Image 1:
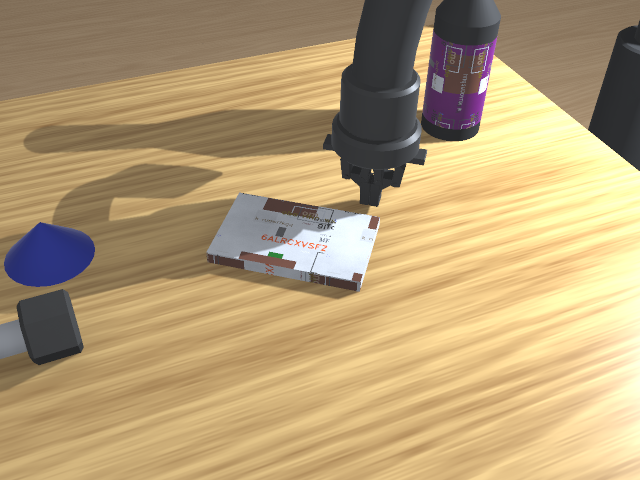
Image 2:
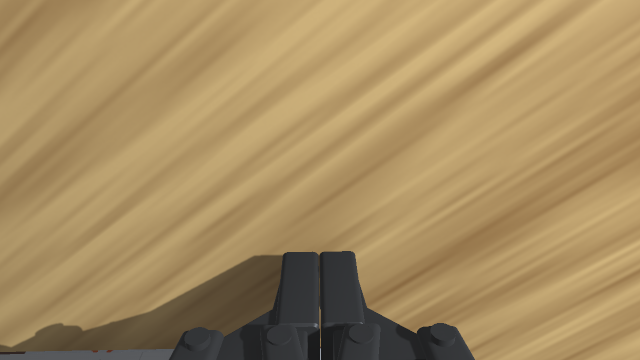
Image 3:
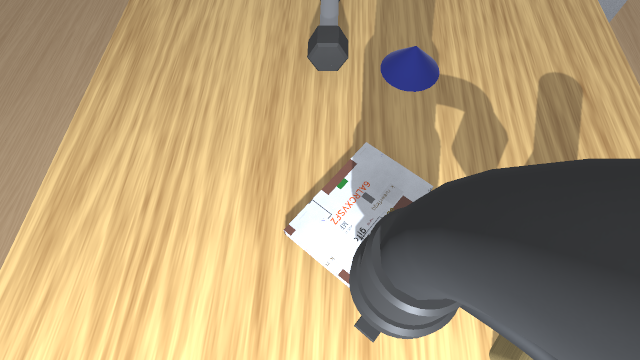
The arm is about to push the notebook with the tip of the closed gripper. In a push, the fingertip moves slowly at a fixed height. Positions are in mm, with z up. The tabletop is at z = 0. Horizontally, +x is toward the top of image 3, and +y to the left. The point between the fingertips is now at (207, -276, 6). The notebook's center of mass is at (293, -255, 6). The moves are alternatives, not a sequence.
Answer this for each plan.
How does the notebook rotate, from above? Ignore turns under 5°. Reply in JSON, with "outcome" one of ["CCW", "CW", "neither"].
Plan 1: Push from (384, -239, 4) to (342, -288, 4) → {"outcome": "CW"}
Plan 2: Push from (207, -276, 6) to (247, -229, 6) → {"outcome": "CW"}
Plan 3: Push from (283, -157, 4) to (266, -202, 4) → {"outcome": "CCW"}
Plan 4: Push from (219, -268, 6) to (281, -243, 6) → {"outcome": "CW"}
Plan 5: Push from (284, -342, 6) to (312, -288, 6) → {"outcome": "CCW"}
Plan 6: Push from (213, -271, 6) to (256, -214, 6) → {"outcome": "CW"}
